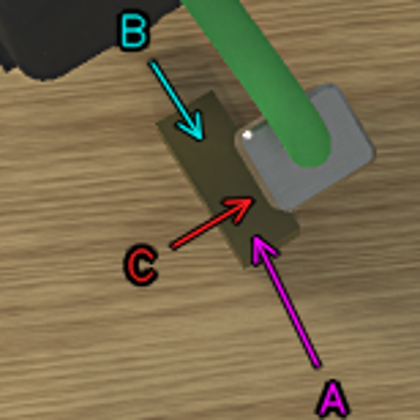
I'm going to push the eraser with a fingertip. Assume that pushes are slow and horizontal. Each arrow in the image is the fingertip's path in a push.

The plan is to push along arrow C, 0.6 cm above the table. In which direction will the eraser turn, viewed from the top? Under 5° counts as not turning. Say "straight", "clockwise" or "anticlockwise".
anticlockwise
